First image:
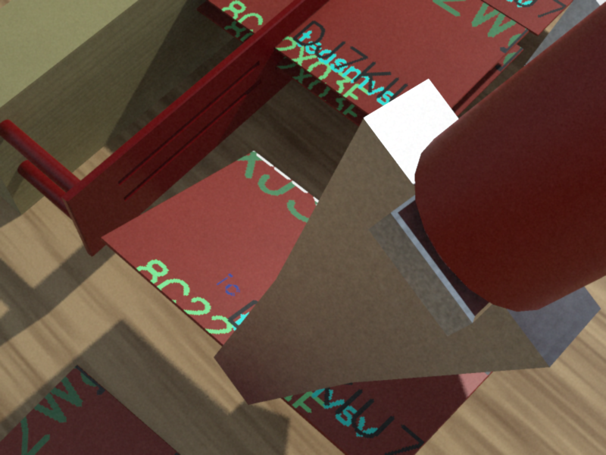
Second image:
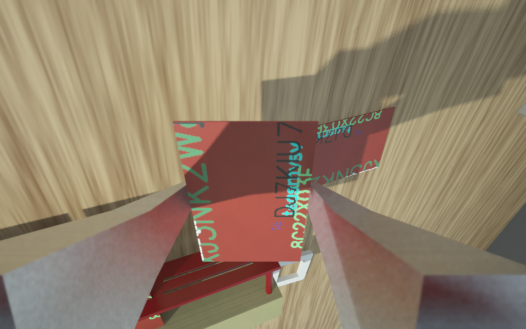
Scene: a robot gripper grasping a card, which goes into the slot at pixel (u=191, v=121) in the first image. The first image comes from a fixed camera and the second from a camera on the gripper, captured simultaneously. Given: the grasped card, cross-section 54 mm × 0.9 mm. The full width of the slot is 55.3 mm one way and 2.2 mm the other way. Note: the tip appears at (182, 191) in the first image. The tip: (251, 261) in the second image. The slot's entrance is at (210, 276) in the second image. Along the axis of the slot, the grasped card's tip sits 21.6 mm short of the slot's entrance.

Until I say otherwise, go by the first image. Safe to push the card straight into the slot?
Not yet. Turn the card 22° anticlockwise, as seen from its tail end. Shift the card 16.2 mm toward the top of the picture and 20.2 mm away from the viewer. Then slide it straight in.

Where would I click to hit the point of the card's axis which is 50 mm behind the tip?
(331, 313)

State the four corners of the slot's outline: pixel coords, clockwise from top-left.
(118, 181), (258, 60), (259, 65), (119, 185)

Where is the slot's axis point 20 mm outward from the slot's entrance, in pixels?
(243, 160)

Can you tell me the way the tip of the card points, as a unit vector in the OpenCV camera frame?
[-0.74, -0.58, 0.33]

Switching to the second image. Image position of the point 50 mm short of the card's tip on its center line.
(248, 193)

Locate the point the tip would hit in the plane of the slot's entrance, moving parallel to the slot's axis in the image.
(252, 282)

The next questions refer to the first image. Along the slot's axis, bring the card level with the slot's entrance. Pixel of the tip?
(124, 144)

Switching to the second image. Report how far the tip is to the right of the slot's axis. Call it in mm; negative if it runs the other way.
24.3

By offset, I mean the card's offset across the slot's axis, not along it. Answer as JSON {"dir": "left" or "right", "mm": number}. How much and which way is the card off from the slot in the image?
{"dir": "right", "mm": 24.3}
